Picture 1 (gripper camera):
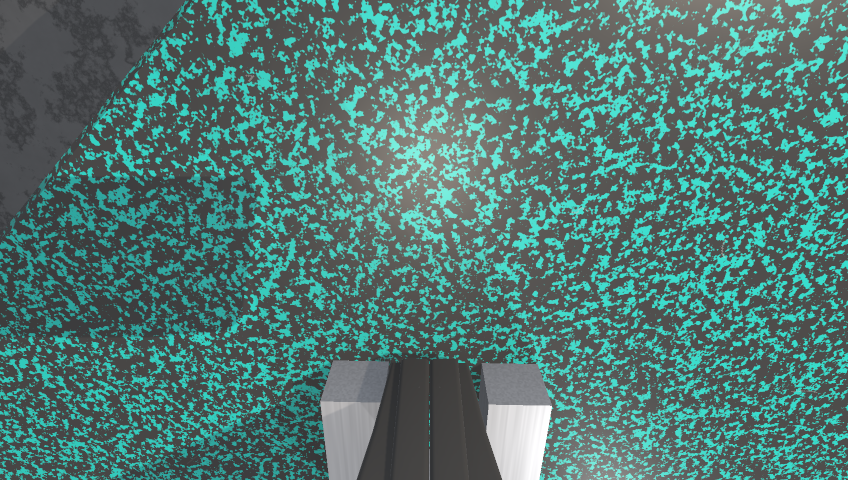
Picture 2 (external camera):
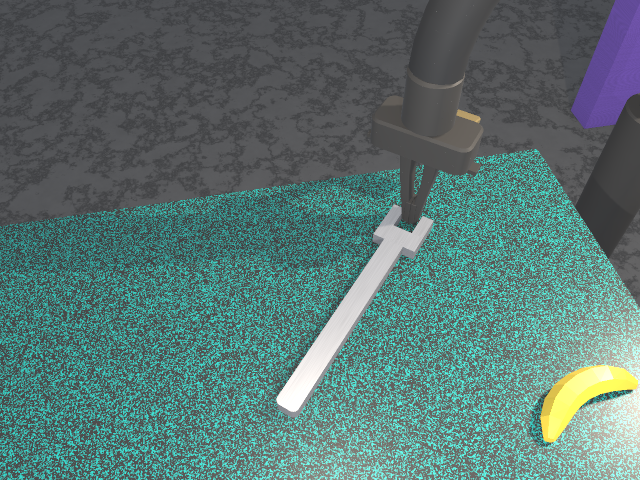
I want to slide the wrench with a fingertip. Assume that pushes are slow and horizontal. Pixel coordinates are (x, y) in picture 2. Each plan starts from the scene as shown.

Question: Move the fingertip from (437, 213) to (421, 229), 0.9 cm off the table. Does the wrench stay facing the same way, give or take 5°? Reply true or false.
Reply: true

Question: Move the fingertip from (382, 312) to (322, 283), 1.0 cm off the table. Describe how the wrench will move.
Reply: It slides, and turns clockwise by about 25° (seen from above).

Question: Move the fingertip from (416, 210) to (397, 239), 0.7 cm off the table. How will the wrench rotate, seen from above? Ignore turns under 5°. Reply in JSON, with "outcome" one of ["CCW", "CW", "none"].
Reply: {"outcome": "none"}

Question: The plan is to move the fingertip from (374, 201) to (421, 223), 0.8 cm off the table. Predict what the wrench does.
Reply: It slides, and turns clockwise by about 15° (seen from above).

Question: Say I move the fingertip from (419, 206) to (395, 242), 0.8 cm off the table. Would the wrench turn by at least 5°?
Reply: No.
